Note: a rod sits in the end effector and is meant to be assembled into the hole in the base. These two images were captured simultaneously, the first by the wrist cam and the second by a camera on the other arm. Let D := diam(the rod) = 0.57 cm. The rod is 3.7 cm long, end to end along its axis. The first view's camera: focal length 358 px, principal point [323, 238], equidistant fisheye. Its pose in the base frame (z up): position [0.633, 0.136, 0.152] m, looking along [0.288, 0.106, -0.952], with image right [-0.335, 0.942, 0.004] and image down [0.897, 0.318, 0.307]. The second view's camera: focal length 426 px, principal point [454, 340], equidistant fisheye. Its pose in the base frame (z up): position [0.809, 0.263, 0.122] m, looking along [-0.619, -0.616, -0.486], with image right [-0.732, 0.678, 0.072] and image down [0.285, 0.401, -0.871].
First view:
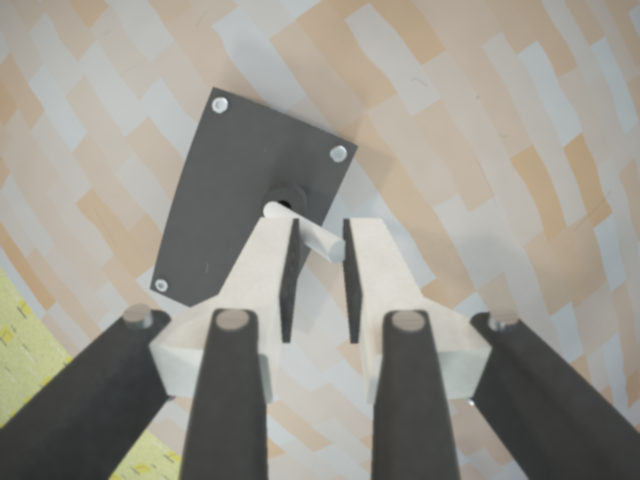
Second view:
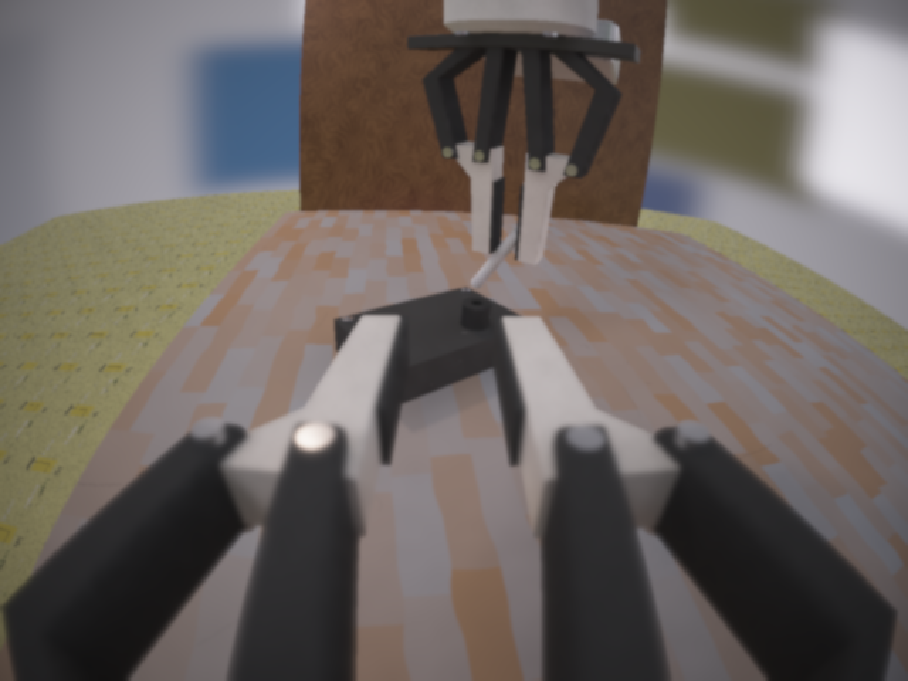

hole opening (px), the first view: [282, 208]
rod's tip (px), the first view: [272, 210]
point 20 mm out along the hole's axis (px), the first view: [275, 225]
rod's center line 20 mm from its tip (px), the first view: [303, 229]
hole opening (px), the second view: [477, 302]
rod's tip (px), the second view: [475, 284]
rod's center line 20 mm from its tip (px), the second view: [498, 257]
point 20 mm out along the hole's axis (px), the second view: [481, 265]
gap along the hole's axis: 8.9 mm
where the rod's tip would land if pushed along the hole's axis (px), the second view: [474, 300]
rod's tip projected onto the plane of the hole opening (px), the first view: [275, 204]

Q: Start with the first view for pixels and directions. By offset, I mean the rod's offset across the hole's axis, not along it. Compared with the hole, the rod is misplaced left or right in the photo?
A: Left

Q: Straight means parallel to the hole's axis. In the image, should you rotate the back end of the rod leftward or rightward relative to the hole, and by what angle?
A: Leftward, 32°

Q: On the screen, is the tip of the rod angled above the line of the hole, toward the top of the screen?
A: Yes

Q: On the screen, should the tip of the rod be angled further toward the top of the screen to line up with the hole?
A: No

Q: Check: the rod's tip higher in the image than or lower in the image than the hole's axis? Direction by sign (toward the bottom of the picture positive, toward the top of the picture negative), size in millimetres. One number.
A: -1.5
